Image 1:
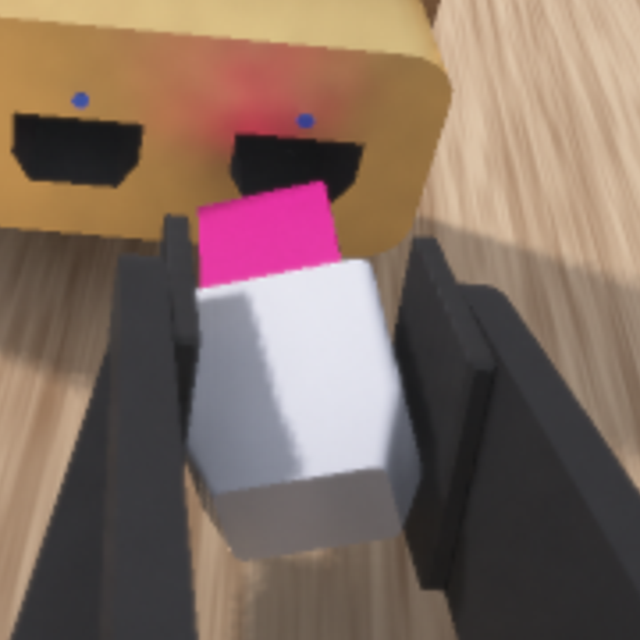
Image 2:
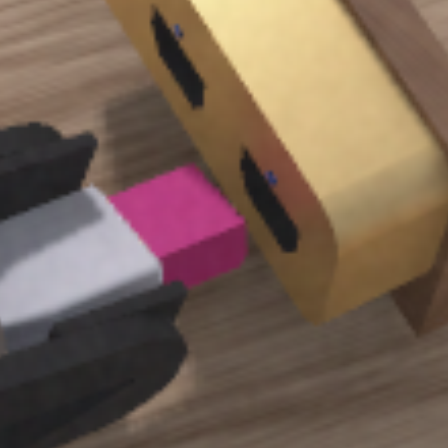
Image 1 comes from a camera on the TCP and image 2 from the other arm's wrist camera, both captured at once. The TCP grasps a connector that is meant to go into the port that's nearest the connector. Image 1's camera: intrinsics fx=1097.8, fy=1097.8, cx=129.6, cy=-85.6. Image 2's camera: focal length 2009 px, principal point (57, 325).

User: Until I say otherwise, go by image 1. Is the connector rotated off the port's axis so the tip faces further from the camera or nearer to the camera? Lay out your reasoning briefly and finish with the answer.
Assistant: Tip at (269, 225)
30 mm back along its center line: (299, 451)
If it were straight, that would be at (297, 472)
The difference has a component of 19.4 px nearer to the camera
At about 6.7 px/mm, that's 19.4 / 6.7 = 2.9 mm
Its rear end leans asin(2.9 / 30) = 6° that way, so its tip points further from the camera
So: further

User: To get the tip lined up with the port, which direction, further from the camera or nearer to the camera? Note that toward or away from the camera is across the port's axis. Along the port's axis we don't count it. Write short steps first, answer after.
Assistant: Image 1: tip at (269, 225), port at (293, 171)
Image 2: tip at (221, 218), port at (268, 205)
Let g be the gap along the axis, d the offset away from image 1's camera, and s the offset to the right in image 1
s ≈ -3.5 mm
In image 1 it looks 5.7 mm out along the axis: 0.7 g + 0.72 d + 0.01 s = 5.7
In image 2 it looks 6.5 mm out along the axis: 0.96 g + 0.23 d - 0.18 s = 6.5
Solving: g = 5.5 mm, d = 2.6 mm
So: nearer

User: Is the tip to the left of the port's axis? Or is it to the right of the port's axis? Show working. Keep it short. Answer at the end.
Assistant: Tip at (269, 225), port at (293, 171)
Gap along the axis ≈ 5.5 mm
Pushed straight in, it lands at (265, 190)
Its miss has a component of 30.1 px to the left
Scale that way ≈ 8.48 px/mm
Offset = 30.1 / 8.48 = 3.5 mm
So: left

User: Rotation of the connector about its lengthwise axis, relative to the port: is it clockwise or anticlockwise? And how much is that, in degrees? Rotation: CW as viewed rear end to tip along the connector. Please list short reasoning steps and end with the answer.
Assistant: Across its tip, its midline runs from (208, 237) to (331, 212)
Matched to the port, that would run from (206, 219) to (332, 231)
So it's rolled about 21° anticlockwise
So: anticlockwise, 21°
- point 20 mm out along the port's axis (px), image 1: (313, 310)
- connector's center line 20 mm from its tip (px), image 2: (92, 272)
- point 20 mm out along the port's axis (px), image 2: (138, 267)
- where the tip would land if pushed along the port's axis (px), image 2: (256, 202)

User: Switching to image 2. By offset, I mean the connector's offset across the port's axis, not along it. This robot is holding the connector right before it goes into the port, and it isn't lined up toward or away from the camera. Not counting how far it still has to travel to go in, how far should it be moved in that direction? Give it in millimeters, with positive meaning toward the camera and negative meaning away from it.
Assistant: +4.3 mm

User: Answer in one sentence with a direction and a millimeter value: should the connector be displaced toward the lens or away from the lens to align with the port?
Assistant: It should be displaced 4.3 mm toward the lens.
